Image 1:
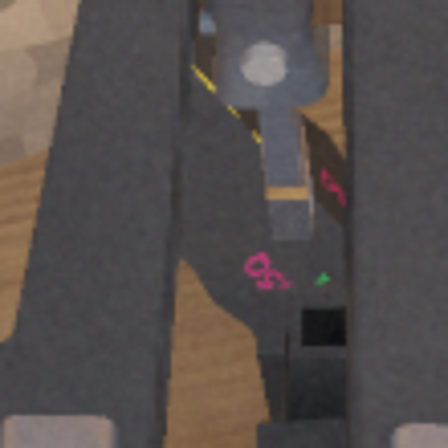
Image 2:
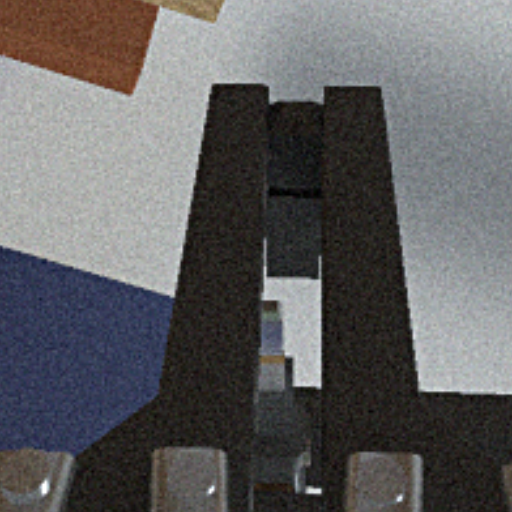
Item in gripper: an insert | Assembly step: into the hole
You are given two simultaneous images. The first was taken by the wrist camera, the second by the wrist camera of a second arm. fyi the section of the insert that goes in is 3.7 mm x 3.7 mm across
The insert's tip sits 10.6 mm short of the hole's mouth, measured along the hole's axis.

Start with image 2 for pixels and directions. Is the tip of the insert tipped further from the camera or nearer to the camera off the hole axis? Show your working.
Tip at (270, 306)
30 mm back along its center line: (271, 448)
If it were straight, that would be at (269, 465)
The difference has a component of 16.4 px further from the camera
At about 5.51 px/mm, that's 16.4 / 5.51 = 3.0 mm
Its back end leans asin(3.0 / 30) = 6° that way, so its tip points nearer to the camera
So: nearer
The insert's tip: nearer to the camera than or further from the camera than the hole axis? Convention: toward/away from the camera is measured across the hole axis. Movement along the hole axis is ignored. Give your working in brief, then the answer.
Image 2: tip at (270, 306), hole at (293, 260)
Image 1: tip at (294, 230), hole at (324, 325)
Let g be the gap along the axis, d the offset away from image 2's camera, and s the offset to the right in image 2
s ≈ -3.1 mm
In image 2 it looks 6.1 mm out along the axis: 0.76 g - 0.65 d - 0.01 s = 6.1
In image 1 it looks -3.2 mm across the axis (right is positive): -1.0 d + 0.07 s = -3.2
Solving: g = 10.5 mm, d = 3.0 mm
So: further
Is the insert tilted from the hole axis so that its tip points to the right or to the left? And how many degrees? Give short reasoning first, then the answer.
Tip at (270, 306)
30 mm back along its center line: (271, 448)
If it were straight, that would be at (269, 465)
The difference has a component of 1.9 px to the right
At about 6.75 px/mm, that's 1.9 / 6.75 = 0.3 mm
Its back end leans asin(0.3 / 30) = 1° that way, so its tip points to the left
So: 1 degree left
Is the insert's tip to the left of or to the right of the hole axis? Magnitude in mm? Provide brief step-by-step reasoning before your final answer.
Tip at (270, 306), hole at (293, 260)
Gap along the axis ≈ 10.6 mm
Pushed straight in, it lands at (270, 244)
Its miss has a component of 23.3 px to the left
Scale that way ≈ 7.49 px/mm
Offset = 23.3 / 7.49 = 3.1 mm
So: 3.1 mm left
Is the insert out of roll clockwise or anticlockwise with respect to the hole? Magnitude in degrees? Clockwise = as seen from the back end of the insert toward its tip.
2 degrees clockwise
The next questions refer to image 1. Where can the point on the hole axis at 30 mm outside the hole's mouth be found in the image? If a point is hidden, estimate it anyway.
(335, 130)
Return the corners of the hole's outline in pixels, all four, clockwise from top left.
(302, 306), (344, 306), (345, 344), (304, 344)
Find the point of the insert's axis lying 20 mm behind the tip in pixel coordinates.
(277, 98)
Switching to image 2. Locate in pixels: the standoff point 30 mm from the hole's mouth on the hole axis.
(291, 428)
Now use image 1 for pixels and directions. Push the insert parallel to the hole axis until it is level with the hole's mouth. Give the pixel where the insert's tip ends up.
(292, 295)
